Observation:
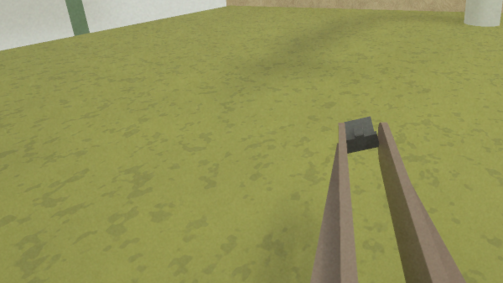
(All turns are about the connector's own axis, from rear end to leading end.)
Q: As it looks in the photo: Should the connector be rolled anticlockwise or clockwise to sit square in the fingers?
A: clockwise
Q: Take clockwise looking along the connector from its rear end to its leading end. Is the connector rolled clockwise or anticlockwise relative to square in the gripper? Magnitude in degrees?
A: anticlockwise, 14°
